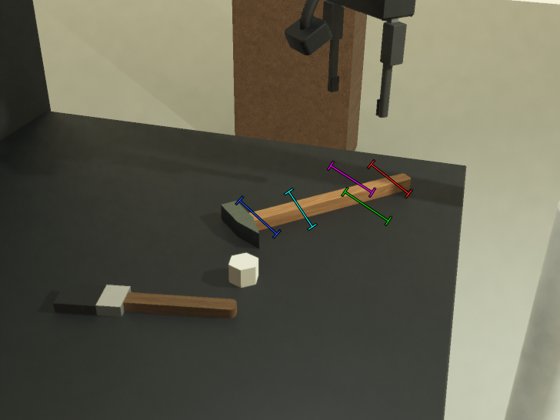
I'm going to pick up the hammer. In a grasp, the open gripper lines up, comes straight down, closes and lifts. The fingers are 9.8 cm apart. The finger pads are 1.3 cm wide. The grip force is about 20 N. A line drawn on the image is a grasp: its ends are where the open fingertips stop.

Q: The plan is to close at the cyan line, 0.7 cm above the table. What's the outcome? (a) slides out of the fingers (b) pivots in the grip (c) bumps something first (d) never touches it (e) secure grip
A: b
